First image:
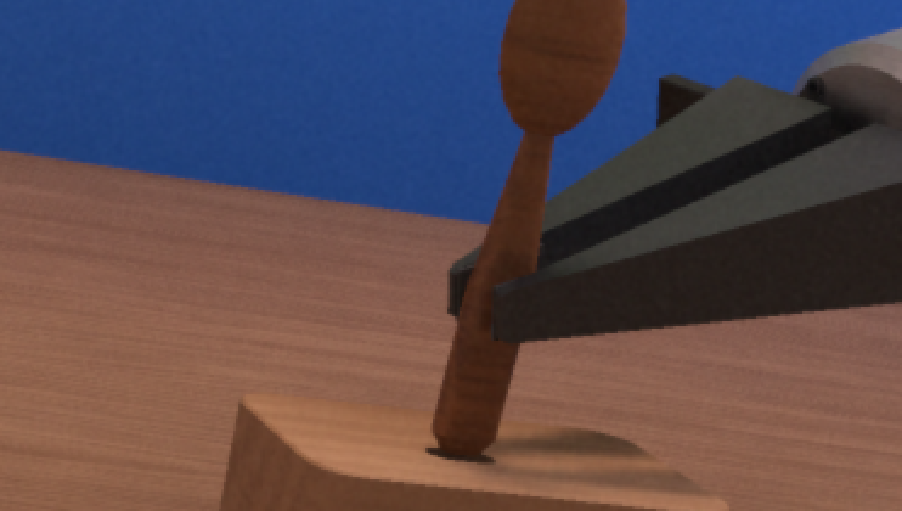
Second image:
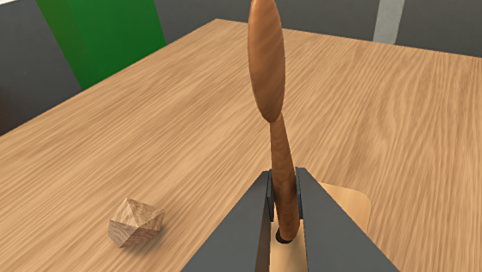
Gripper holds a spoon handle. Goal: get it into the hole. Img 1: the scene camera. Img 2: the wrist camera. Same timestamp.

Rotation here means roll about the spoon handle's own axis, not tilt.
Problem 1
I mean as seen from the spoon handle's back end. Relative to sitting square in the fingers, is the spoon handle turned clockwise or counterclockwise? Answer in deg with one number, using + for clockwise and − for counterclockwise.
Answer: 19
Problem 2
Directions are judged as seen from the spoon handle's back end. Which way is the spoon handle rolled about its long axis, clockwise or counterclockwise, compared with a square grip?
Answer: clockwise
